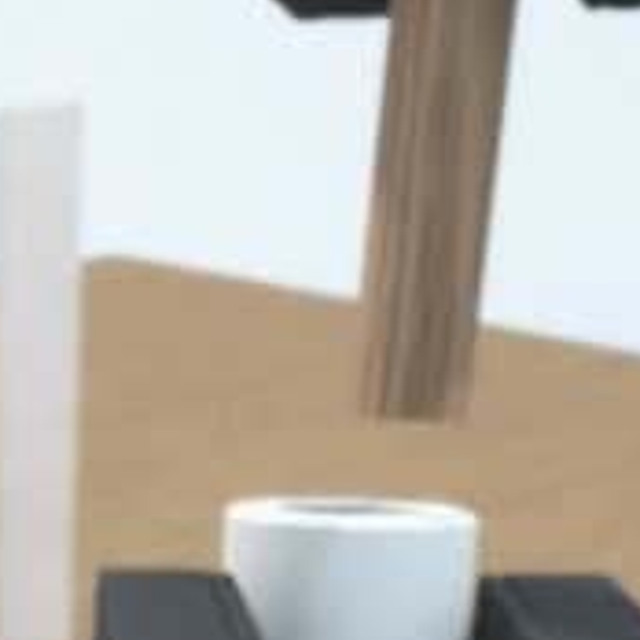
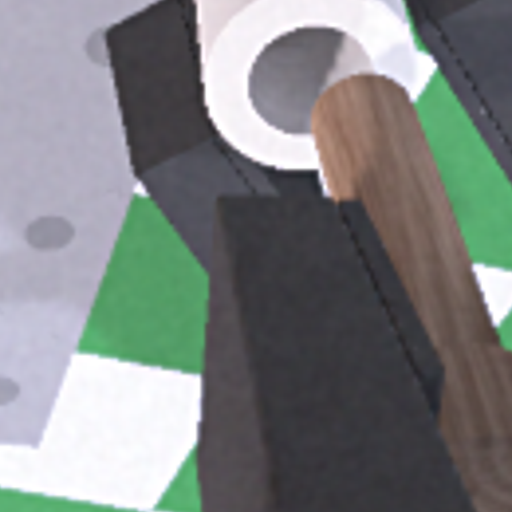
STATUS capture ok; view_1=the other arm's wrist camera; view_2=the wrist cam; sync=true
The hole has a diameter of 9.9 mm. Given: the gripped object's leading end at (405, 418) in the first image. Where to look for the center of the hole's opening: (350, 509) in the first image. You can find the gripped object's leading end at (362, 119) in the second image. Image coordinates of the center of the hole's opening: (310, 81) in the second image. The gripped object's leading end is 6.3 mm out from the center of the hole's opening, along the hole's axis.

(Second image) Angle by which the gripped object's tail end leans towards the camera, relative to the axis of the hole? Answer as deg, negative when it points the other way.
0.2
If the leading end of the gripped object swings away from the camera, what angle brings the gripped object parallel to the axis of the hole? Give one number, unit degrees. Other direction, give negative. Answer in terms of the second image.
-0.2
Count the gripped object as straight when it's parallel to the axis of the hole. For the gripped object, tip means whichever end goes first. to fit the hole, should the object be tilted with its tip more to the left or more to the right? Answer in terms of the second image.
right
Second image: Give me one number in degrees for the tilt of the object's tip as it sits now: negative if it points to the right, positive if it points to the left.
+2.8°
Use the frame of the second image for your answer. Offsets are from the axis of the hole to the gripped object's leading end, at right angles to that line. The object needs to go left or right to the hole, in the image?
Left
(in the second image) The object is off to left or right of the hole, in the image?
Right
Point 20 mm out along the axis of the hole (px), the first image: (369, 206)
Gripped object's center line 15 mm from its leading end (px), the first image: (432, 185)
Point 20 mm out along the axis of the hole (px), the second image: (336, 219)
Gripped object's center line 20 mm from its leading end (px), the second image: (408, 262)
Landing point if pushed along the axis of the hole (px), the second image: (353, 79)
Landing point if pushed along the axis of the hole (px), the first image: (398, 512)
